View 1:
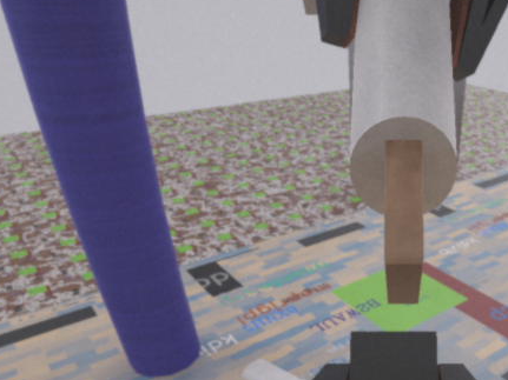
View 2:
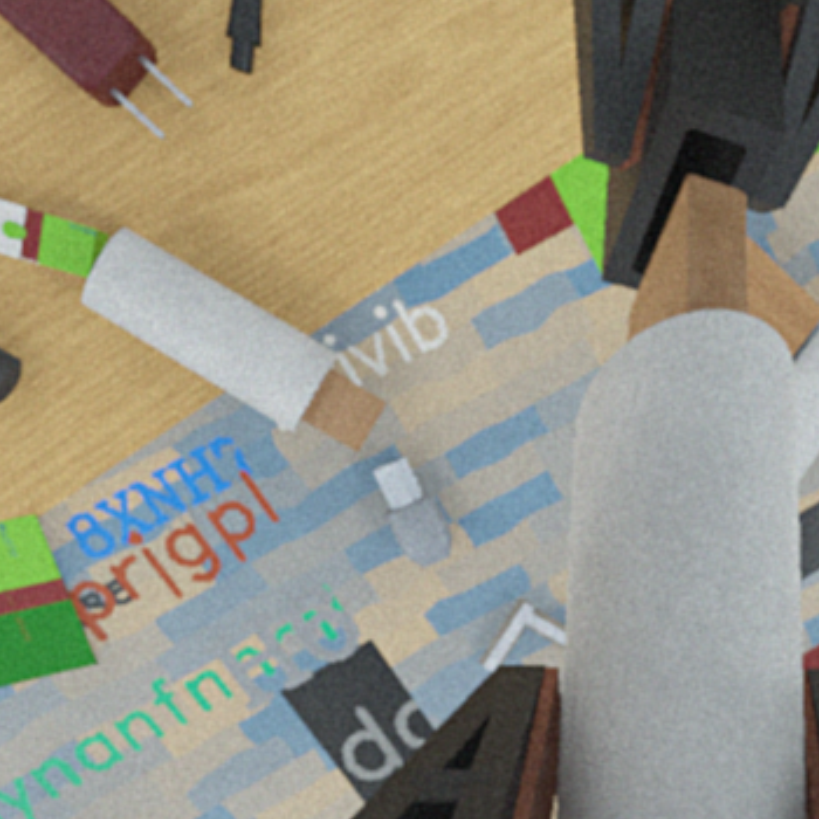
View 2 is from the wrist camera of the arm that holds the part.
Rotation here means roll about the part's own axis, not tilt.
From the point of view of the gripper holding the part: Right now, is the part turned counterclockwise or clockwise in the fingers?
clockwise
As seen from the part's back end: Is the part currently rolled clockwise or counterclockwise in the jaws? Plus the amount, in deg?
clockwise, 20 degrees
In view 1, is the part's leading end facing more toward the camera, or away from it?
toward
